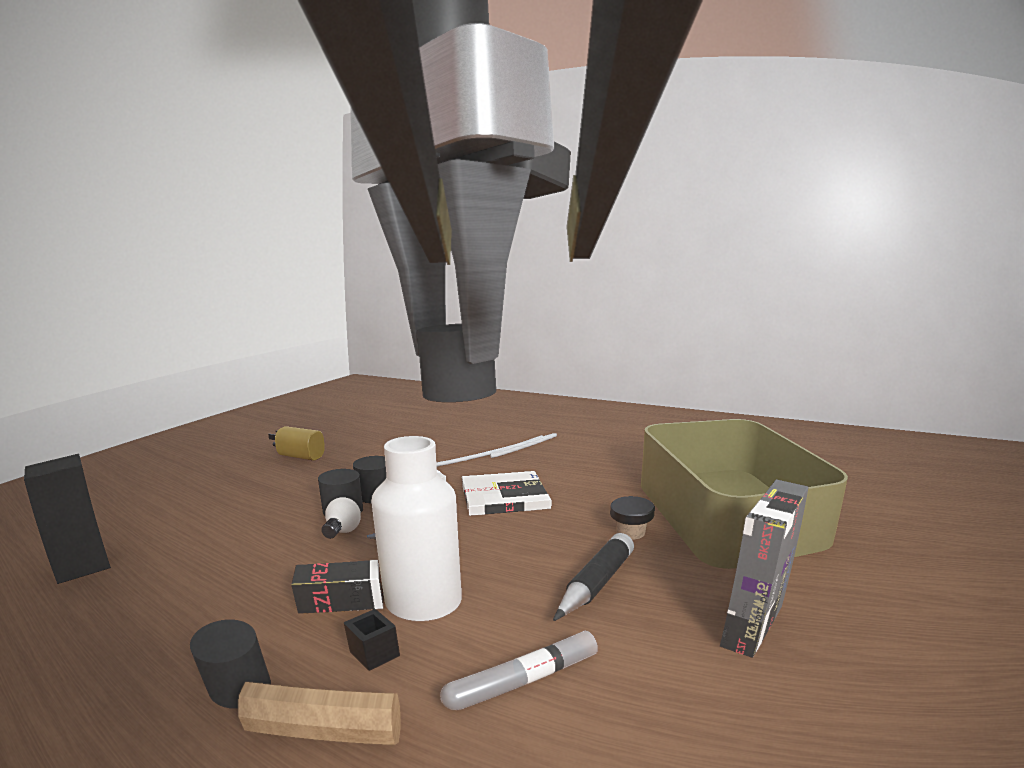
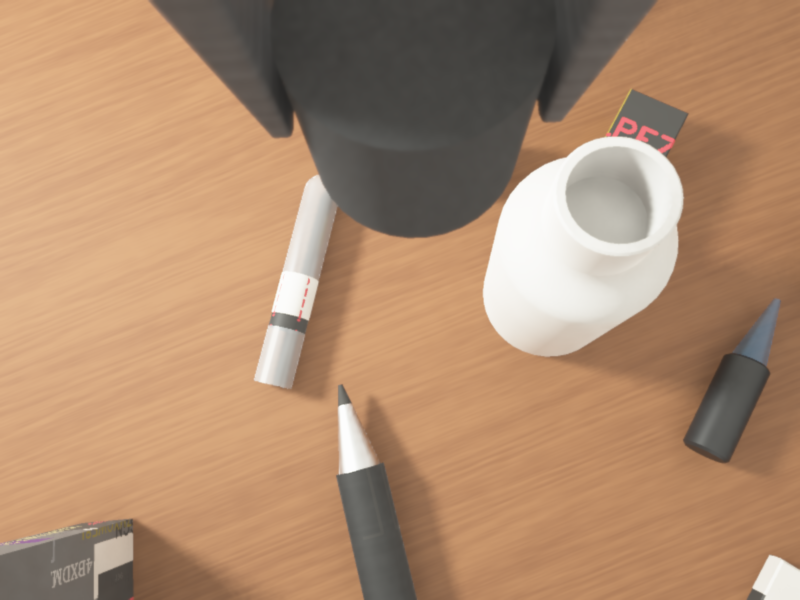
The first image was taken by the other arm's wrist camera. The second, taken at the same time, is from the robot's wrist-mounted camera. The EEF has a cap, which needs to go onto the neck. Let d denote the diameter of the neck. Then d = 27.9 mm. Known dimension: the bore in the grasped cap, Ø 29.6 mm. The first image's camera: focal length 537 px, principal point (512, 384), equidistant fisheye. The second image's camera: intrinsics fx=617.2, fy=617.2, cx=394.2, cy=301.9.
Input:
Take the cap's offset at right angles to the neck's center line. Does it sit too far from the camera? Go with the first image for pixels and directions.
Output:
No.
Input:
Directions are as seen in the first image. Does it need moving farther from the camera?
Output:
Yes.
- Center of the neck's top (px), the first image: (409, 443)
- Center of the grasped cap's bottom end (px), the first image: (459, 393)
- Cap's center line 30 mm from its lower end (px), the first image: (455, 329)
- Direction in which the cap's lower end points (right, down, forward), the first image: [0.05, 0.98, 0.21]
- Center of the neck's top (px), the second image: (618, 194)
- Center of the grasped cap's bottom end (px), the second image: (415, 142)
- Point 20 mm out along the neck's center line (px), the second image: (646, 154)
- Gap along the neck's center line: 35.0 mm
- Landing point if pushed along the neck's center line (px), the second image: (423, 213)
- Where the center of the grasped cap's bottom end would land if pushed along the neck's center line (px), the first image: (462, 463)
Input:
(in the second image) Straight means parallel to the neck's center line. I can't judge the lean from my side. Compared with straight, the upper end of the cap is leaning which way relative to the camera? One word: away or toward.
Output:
away
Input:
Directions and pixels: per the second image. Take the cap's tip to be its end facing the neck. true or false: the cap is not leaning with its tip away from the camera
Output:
true
